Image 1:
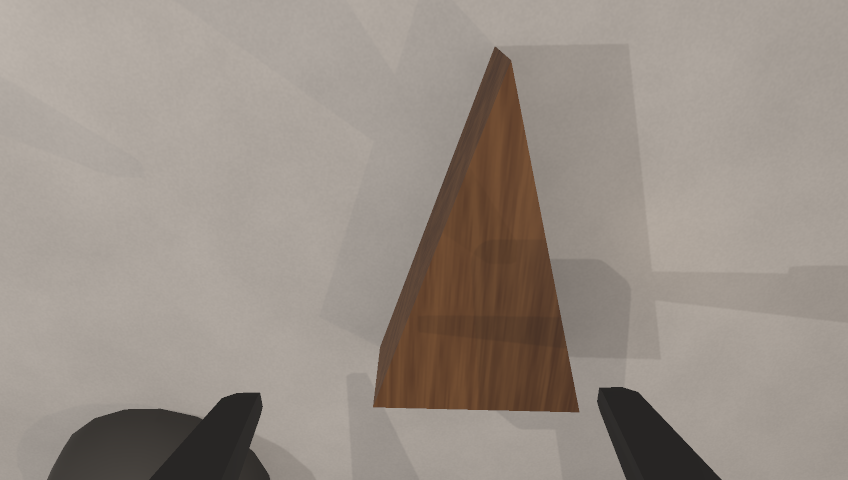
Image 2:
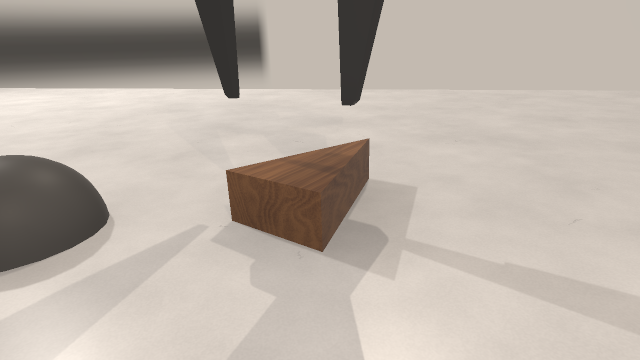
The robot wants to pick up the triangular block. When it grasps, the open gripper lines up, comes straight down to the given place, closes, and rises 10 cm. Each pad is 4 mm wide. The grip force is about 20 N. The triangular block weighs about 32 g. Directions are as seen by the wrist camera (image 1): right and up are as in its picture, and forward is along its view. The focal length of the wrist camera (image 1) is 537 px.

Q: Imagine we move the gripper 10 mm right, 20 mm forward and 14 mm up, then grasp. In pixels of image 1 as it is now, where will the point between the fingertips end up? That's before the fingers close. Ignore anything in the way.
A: (474, 308)

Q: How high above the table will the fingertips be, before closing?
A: 28 mm

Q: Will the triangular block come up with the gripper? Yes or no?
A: No

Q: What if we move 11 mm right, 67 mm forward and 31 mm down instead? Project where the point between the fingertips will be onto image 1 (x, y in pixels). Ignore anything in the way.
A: (462, 435)

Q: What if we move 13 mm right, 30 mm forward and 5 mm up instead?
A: (482, 338)

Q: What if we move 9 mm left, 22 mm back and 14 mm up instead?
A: (365, 345)

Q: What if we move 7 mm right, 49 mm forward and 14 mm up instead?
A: (453, 293)

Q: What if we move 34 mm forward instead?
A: (428, 357)

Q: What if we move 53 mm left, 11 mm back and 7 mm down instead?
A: (101, 463)

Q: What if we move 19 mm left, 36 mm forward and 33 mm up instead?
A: (353, 222)
